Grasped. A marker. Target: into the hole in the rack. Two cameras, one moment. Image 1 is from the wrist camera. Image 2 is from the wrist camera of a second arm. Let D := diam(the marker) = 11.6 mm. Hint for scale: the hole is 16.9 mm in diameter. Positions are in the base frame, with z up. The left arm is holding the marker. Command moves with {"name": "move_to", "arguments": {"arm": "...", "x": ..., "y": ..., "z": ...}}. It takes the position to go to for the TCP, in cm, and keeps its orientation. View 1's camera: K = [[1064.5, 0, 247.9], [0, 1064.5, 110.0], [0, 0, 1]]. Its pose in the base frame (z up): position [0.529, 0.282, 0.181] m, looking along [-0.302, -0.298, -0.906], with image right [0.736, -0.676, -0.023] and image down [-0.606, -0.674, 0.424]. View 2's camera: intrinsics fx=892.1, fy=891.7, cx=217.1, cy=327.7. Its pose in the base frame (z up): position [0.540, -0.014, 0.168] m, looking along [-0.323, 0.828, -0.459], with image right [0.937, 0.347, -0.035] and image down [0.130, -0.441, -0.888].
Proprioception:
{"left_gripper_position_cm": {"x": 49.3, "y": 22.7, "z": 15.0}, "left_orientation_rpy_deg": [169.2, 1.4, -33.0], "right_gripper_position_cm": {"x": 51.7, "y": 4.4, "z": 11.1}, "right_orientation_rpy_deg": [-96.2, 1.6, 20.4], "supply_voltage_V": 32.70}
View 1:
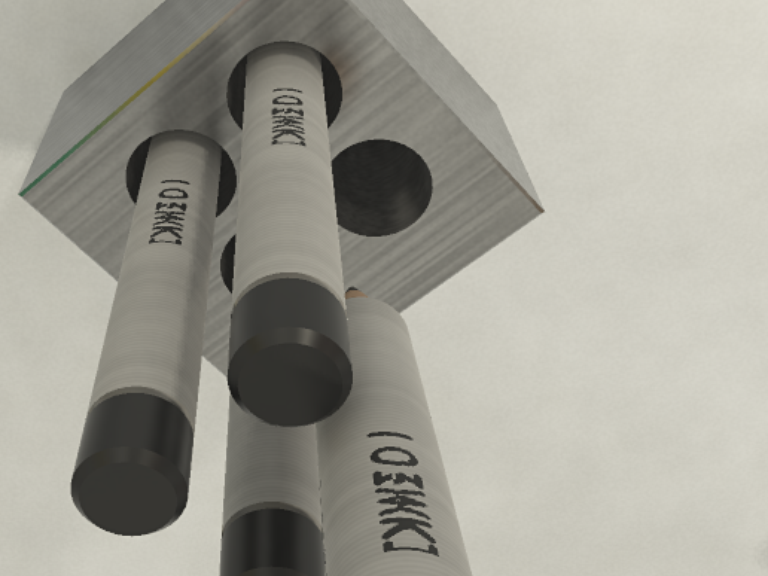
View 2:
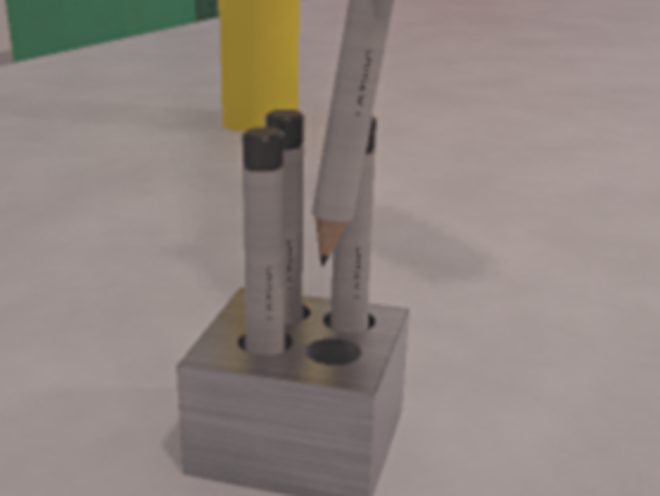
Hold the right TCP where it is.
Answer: {"name": "move_to", "arguments": {"arm": "right", "x": 51.7, "y": 4.4, "z": 11.1}}
